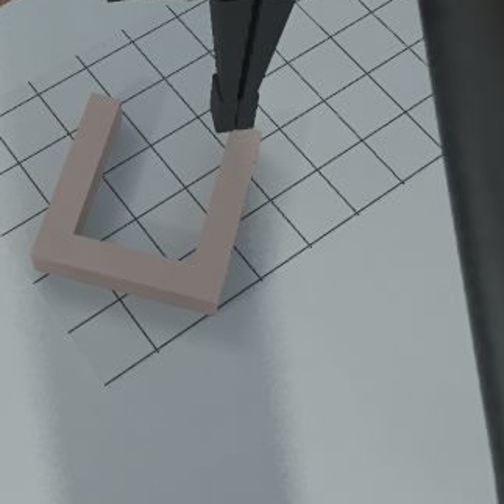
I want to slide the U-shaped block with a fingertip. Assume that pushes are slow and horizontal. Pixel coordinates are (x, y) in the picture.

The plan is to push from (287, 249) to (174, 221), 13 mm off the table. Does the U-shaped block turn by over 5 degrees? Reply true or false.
false
